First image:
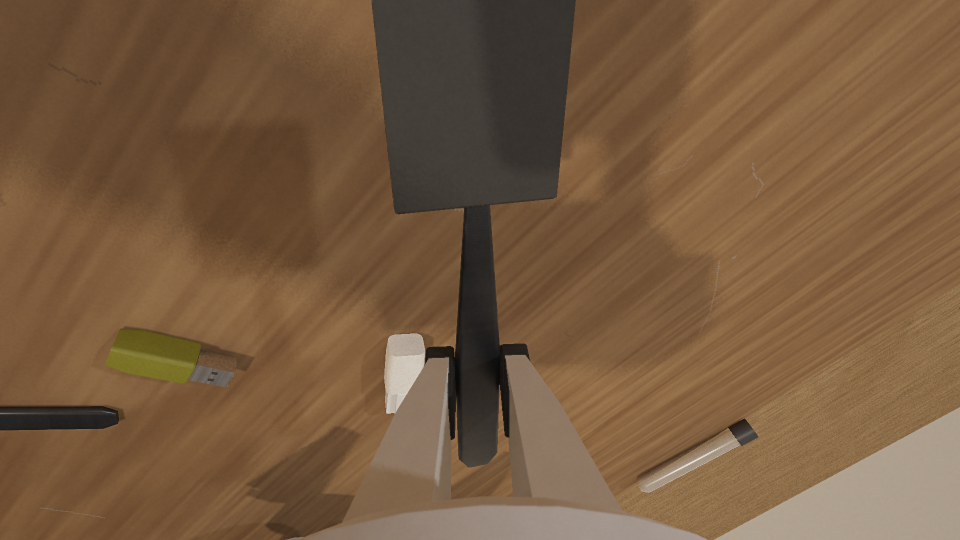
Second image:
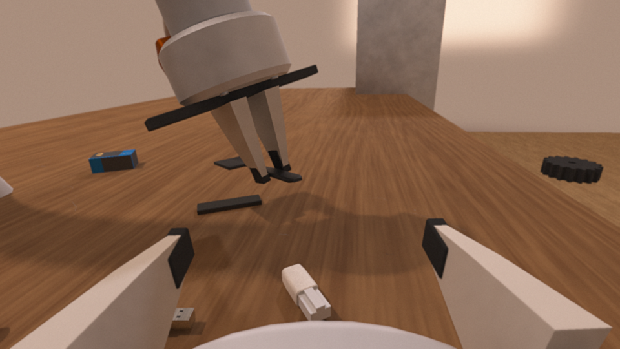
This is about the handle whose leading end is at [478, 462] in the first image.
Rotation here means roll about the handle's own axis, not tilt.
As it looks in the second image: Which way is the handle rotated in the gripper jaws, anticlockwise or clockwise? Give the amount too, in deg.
Clockwise, 12°
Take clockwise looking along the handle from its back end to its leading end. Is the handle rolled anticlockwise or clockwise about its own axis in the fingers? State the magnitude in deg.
Anticlockwise, 12°
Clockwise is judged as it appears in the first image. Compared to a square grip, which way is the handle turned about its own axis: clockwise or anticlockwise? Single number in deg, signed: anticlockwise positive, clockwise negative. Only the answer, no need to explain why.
12
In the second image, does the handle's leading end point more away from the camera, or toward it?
Toward
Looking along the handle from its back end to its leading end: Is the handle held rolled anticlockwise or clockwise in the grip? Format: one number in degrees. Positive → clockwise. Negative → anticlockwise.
-12
